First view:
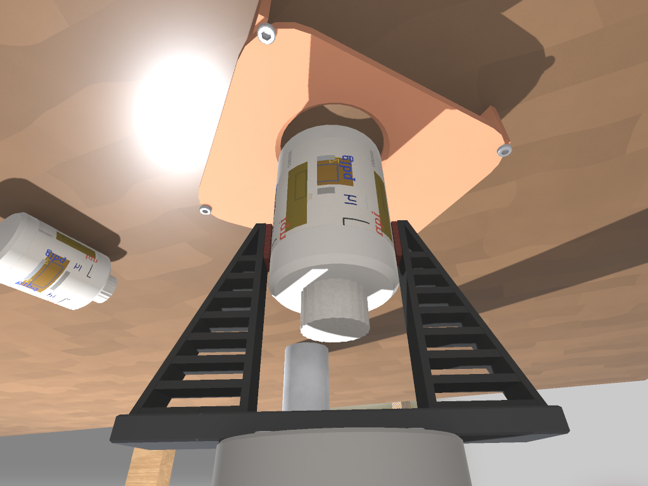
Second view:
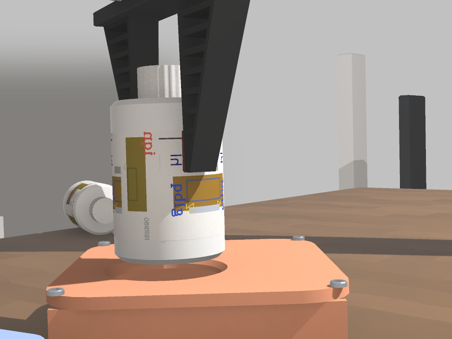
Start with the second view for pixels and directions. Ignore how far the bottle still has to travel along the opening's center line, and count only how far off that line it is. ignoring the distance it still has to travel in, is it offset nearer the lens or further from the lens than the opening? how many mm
nearer the lens, 0.6 mm

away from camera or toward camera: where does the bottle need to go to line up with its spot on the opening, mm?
away from camera, 0.6 mm

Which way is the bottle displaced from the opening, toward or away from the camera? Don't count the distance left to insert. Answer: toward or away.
toward

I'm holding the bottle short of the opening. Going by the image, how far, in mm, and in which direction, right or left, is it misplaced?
1.8 mm, right
